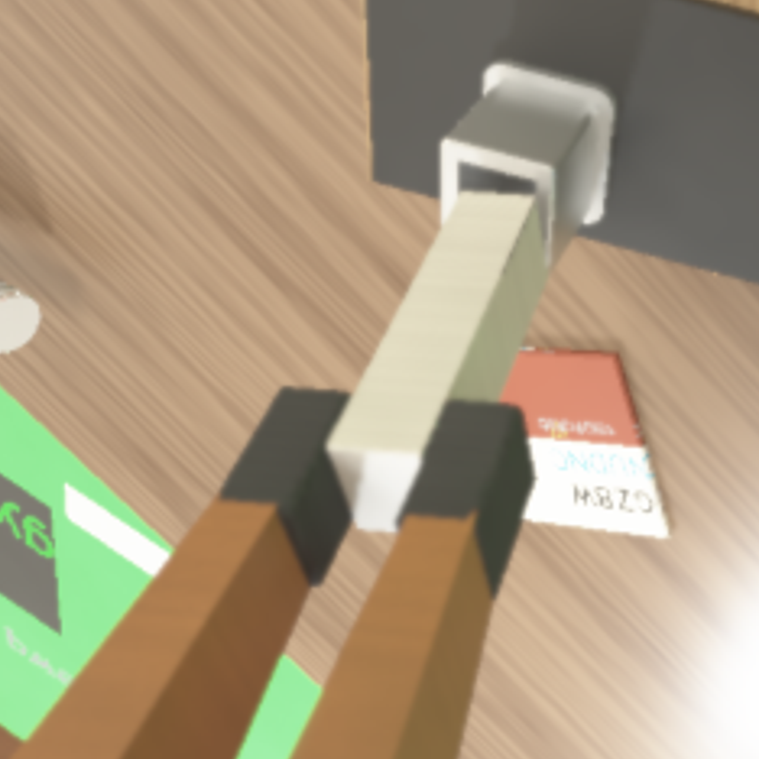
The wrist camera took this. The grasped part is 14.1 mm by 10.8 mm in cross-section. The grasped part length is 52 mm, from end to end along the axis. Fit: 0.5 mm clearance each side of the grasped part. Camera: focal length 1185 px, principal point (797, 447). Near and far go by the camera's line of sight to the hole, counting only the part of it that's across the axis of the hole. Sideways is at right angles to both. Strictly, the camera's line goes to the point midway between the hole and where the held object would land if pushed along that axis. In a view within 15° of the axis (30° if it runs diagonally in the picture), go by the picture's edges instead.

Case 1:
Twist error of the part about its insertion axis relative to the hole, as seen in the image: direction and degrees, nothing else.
counterclockwise 10°

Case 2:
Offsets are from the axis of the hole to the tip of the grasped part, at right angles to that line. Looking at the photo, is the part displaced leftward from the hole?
No

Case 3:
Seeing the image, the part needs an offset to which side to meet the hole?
The left

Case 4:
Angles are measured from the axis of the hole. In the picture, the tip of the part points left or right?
left

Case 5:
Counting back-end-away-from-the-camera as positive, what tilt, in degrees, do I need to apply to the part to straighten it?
-2 degrees
